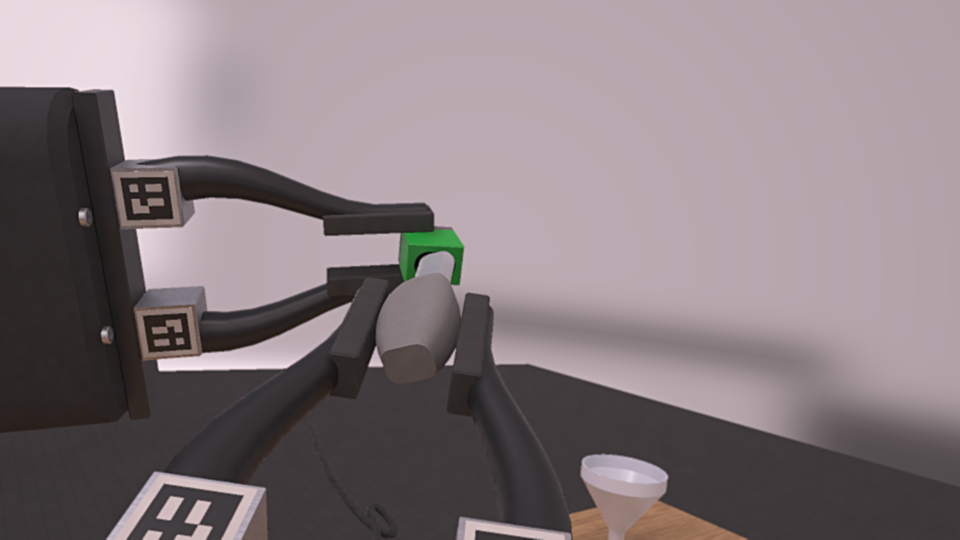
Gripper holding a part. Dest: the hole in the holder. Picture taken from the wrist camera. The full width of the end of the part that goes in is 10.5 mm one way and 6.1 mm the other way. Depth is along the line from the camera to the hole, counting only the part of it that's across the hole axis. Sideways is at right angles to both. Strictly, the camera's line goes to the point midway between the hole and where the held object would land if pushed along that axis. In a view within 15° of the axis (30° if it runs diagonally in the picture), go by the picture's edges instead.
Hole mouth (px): [434, 265]
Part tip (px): [437, 260]
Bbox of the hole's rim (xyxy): [415, 252, 454, 277]
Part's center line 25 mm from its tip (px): [425, 303]
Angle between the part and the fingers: 0°
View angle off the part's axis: 27°
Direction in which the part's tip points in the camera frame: [0.06, -0.46, 0.89]
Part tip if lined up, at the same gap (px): [436, 269]
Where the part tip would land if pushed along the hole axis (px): [435, 256]
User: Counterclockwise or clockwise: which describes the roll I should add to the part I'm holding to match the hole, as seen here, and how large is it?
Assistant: Clockwise, 25°.
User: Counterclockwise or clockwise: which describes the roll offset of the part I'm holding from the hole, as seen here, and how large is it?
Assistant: Counterclockwise, 25°.
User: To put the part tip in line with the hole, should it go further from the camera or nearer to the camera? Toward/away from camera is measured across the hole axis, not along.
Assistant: Further
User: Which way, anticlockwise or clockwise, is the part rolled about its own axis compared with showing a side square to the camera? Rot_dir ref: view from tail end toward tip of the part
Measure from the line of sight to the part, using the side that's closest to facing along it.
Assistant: Anticlockwise
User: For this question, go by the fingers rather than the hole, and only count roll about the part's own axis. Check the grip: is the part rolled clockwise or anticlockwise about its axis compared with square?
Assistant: Anticlockwise
